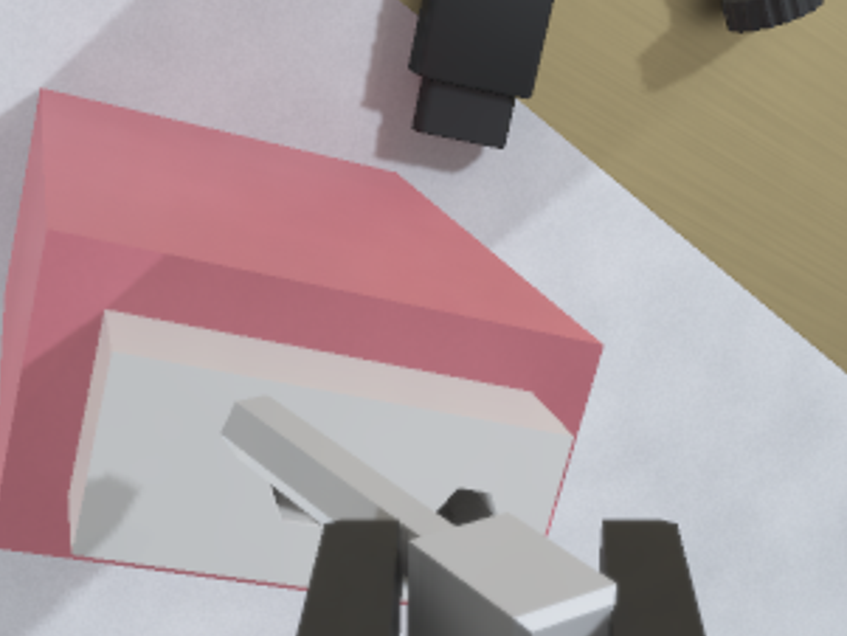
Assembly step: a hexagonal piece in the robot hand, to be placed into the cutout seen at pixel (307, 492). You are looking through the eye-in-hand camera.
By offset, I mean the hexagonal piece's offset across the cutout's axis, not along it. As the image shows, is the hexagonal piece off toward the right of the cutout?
No
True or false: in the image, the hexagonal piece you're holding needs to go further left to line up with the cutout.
False
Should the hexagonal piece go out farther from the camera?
Yes
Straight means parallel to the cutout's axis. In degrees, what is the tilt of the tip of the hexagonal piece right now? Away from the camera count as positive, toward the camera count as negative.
-12°
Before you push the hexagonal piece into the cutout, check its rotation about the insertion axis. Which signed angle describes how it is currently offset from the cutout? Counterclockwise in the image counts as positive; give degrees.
+15°
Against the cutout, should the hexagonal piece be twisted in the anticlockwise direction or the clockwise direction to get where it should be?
clockwise
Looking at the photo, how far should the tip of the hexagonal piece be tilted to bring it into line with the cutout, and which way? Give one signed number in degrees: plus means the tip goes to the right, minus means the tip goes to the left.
18°
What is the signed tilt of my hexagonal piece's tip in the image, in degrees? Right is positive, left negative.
-18°
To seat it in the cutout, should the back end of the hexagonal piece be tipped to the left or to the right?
left
